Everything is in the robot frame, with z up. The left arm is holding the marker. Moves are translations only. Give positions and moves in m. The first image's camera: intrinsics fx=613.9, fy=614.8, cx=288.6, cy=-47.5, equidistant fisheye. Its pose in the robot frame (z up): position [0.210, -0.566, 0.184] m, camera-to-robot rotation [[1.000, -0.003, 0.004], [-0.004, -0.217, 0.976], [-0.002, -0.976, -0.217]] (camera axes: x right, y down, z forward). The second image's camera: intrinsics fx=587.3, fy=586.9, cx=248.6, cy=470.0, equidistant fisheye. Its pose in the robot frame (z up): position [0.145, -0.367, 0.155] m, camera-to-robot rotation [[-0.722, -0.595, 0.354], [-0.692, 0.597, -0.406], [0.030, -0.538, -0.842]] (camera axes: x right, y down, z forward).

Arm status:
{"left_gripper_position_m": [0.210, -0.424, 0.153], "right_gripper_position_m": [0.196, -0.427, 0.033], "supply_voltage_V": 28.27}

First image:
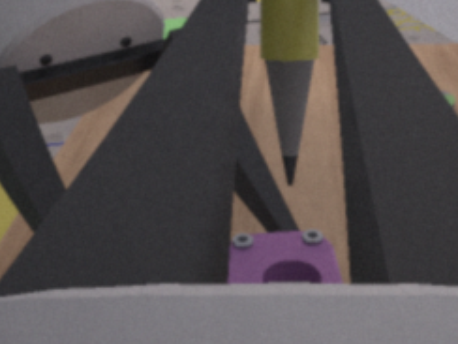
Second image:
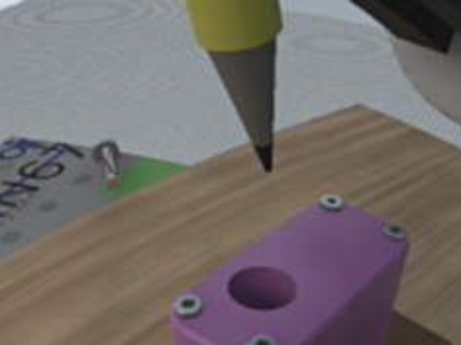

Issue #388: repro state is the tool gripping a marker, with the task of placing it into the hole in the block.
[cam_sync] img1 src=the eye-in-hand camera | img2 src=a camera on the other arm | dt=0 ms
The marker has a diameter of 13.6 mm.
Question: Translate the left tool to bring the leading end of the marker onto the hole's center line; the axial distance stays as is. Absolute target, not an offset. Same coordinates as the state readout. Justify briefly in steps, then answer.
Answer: Now at [0.210, -0.424, 0.153]
Move by [0.000, -0.001, 0.000]
x: 0.210 + 0.000 = 0.210
y: -0.424 - 0.001 = -0.425
z: 0.153 + 0.000 = 0.153
Answer: [0.210, -0.425, 0.153]
